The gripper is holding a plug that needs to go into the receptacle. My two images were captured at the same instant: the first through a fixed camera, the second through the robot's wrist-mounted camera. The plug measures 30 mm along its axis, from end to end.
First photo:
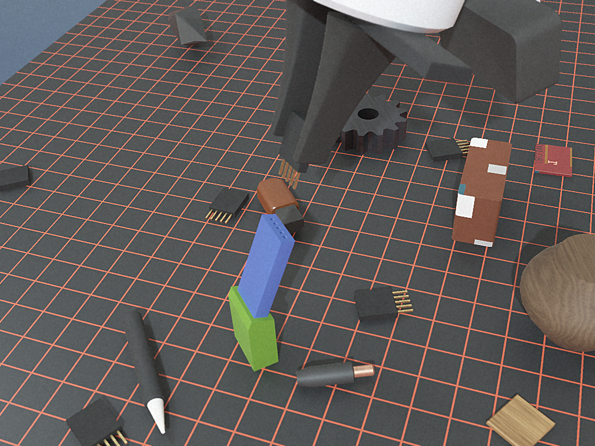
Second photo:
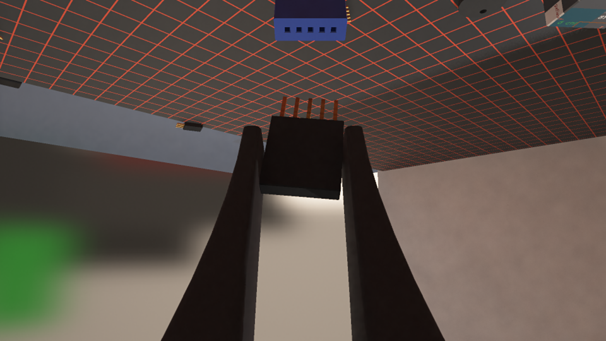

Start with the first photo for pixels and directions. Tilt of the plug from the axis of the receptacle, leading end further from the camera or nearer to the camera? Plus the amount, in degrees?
5 deg nearer
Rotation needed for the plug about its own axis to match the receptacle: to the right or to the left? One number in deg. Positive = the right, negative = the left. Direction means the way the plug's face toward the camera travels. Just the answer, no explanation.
0
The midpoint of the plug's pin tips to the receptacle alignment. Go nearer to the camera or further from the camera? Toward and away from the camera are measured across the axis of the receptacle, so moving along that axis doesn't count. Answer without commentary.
Further
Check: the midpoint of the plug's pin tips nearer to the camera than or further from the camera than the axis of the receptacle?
Nearer
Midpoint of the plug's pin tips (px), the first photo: [286, 181]
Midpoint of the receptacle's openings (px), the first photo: [278, 227]
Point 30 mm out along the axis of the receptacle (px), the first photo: [297, 172]
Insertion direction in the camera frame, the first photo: [-0.29, 0.81, 0.50]
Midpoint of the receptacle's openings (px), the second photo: [310, 29]
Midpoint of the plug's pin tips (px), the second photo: [310, 99]
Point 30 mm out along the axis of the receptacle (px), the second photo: [311, 102]
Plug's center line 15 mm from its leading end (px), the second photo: [305, 142]
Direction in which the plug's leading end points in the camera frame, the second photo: [0.10, -0.82, 0.56]
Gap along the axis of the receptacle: 25.3 mm
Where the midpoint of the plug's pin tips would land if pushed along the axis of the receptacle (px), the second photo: [309, 40]
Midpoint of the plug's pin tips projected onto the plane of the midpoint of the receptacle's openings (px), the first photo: [271, 227]
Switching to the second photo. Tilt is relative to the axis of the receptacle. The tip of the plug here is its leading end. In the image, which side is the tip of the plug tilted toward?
Right
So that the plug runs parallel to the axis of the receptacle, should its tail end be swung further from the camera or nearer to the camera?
Further
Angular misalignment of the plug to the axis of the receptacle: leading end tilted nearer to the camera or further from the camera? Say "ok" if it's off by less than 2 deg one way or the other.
ok
